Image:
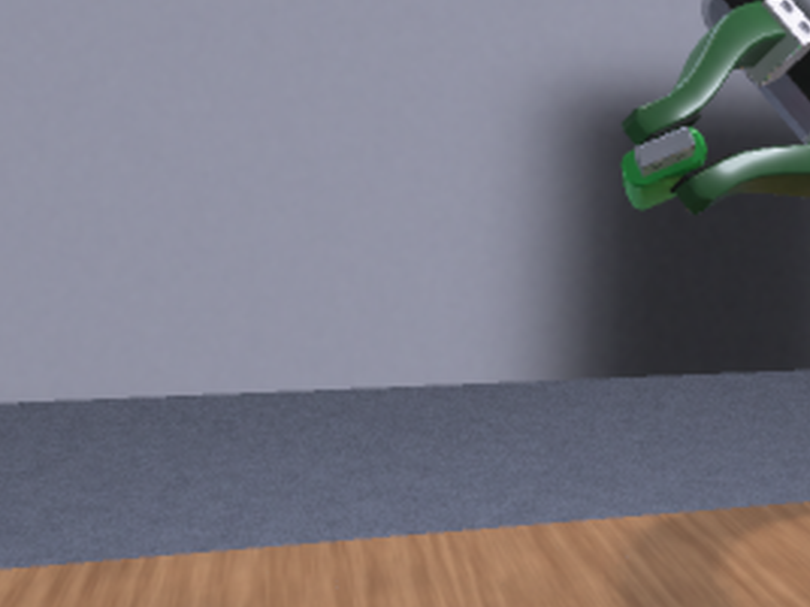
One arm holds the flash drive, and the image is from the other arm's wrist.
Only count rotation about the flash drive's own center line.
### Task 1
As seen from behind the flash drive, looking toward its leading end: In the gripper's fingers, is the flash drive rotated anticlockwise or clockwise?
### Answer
anticlockwise
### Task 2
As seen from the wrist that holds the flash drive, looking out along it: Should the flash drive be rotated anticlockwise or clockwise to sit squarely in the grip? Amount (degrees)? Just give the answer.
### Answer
16° clockwise
